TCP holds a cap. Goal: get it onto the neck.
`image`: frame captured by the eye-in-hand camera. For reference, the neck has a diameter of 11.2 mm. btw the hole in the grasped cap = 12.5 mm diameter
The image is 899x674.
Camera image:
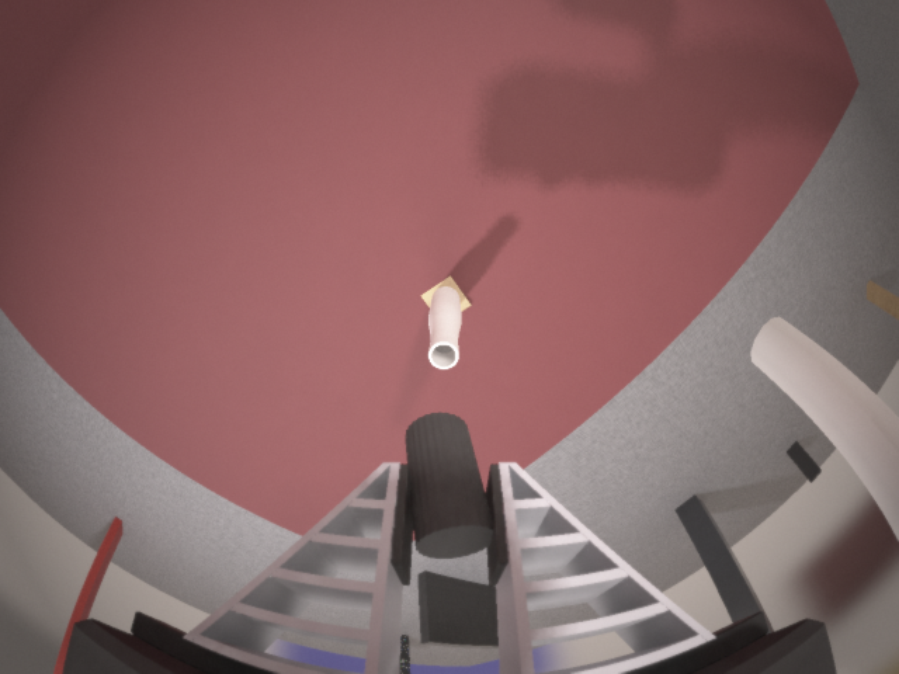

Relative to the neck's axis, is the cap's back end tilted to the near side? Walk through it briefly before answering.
Leading end at [436, 434]
30 mm back along its center line: [456, 541]
If it were straight, that would be at [432, 529]
The difference has a component of 14.5 px to the far side
At about 2.87 px/mm, that's 14.5 / 2.87 = 5.1 mm
Its back end leans asin(5.1 / 30) = 10° that way, so its leading end points to the near side
So: No

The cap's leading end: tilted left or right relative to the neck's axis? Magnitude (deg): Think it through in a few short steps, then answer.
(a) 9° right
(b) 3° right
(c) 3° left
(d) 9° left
Leading end at [436, 434]
30 mm back along its center line: [456, 541]
If it were straight, that would be at [432, 529]
The difference has a component of 24.7 px right
At about 5.2 px/mm, that's 24.7 / 5.2 = 4.8 mm
Its back end leans asin(4.8 / 30) = 9° that way, so its leading end points left
So: d

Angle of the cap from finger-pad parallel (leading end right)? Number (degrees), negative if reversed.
-9

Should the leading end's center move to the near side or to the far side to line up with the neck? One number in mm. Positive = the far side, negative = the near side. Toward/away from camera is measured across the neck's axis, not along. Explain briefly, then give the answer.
Leading end at [436, 434], neck at [443, 355]
Gap along the axis ≈ 46.6 mm
Pushed straight on, it lands at [440, 356]
Its miss has a component of 1.2 px to the far side
Scale that way ≈ 2.45 px/mm
Offset = 1.2 / 2.45 = 0.5 mm
So: -0.5
